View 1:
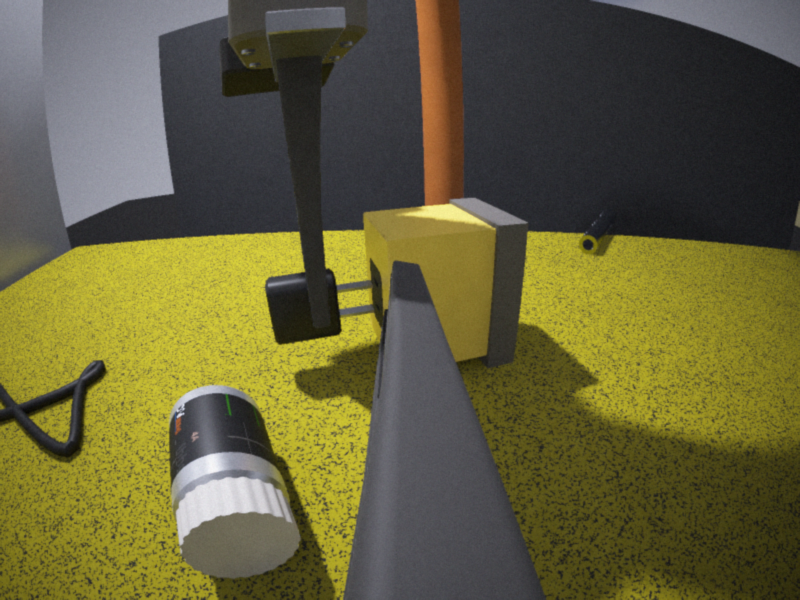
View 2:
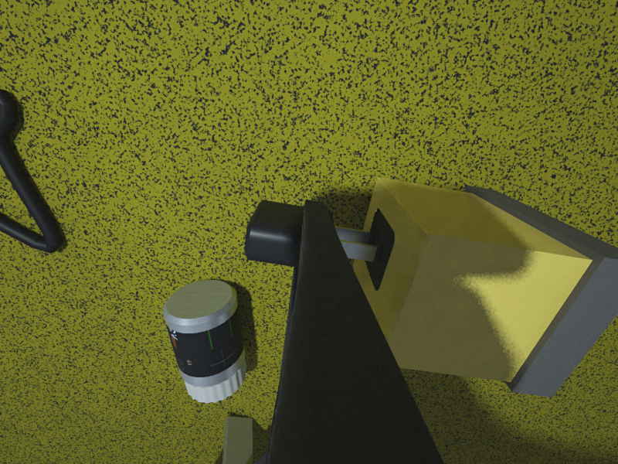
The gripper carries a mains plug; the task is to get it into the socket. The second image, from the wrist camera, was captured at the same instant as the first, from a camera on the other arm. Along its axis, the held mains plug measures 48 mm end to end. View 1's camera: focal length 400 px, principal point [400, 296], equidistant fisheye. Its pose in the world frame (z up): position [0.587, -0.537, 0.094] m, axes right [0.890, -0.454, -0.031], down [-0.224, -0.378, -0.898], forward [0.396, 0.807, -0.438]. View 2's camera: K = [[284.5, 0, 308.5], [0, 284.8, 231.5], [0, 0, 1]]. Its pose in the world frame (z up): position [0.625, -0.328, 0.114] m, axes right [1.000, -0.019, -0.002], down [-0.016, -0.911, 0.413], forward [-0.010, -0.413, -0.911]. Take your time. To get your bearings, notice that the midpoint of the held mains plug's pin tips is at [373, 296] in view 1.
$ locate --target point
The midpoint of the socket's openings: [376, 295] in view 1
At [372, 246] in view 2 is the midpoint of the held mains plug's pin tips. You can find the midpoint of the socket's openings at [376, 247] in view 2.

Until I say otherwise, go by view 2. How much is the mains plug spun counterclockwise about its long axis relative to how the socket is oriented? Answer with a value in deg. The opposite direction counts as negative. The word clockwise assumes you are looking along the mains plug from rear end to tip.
0
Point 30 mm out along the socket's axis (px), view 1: [313, 304]
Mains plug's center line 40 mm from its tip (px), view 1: [287, 309]
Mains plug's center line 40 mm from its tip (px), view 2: [272, 230]
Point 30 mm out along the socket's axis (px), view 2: [302, 235]
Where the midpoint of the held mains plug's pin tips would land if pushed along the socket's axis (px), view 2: [376, 246]
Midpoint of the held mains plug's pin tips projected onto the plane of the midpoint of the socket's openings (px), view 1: [376, 295]
